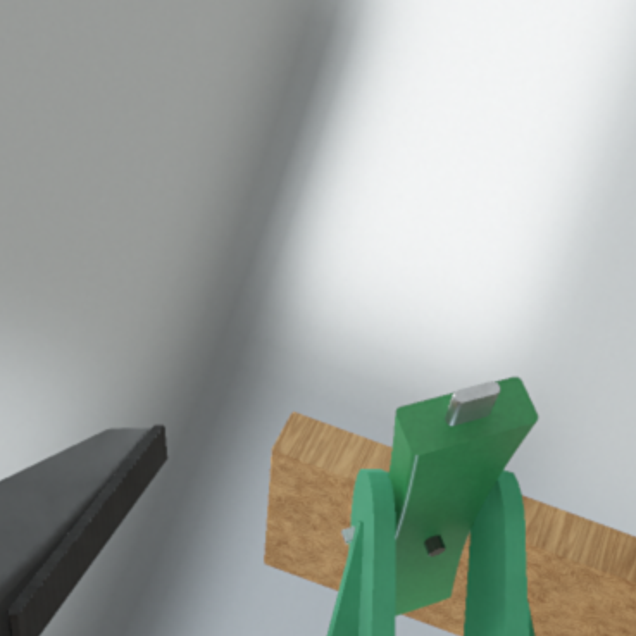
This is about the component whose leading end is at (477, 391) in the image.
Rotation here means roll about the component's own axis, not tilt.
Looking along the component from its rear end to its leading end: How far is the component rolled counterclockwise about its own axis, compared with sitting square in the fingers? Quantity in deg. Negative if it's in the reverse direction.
-16
